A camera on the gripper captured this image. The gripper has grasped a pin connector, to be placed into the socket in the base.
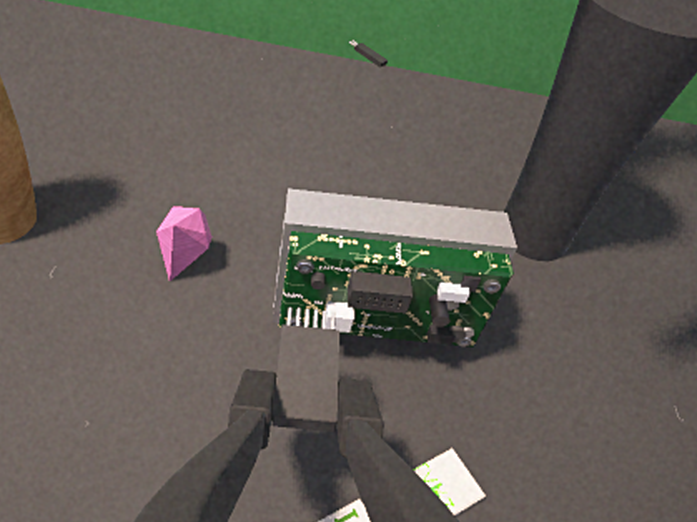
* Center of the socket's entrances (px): (379, 301)
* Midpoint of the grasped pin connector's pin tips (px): (311, 313)
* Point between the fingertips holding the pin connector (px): (305, 391)
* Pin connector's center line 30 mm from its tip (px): (304, 409)
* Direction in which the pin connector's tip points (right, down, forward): [0.08, -0.69, 0.72]
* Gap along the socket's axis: 11 mm
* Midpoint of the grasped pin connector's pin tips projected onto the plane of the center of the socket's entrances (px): (312, 284)
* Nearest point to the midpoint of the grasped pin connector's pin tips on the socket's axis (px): (381, 330)
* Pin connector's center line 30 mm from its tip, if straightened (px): (307, 408)
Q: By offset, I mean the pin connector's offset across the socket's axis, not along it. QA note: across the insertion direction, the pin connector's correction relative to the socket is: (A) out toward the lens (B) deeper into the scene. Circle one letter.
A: B
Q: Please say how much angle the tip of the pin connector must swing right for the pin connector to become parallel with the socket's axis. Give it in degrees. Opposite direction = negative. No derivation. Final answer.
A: -1.4
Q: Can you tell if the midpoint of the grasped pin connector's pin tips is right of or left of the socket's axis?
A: Left
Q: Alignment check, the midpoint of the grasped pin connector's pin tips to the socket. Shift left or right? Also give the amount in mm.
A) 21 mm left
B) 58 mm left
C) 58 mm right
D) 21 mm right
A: D
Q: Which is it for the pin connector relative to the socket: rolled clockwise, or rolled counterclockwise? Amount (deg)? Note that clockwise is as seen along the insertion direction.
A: Counterclockwise, 2.9 degrees
